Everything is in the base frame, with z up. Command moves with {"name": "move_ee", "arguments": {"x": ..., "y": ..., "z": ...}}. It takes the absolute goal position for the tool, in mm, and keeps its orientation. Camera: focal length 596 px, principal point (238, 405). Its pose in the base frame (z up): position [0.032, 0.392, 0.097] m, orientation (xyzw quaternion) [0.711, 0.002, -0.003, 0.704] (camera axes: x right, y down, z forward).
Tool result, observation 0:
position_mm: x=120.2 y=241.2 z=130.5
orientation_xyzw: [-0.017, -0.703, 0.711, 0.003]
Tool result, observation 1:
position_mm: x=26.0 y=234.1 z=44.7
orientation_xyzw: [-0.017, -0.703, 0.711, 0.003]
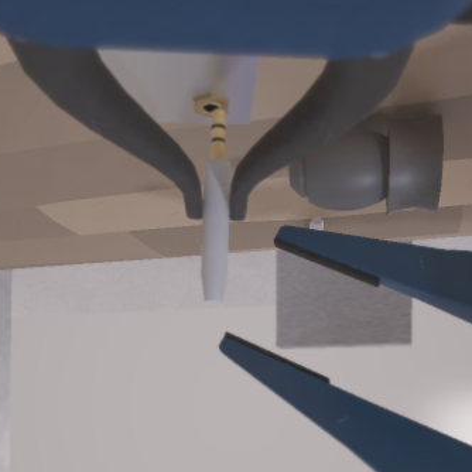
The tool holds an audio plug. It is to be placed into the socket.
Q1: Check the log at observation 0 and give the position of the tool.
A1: x=120.2 y=241.2 z=130.5

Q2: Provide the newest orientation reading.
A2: [-0.017, -0.703, 0.711, 0.003]
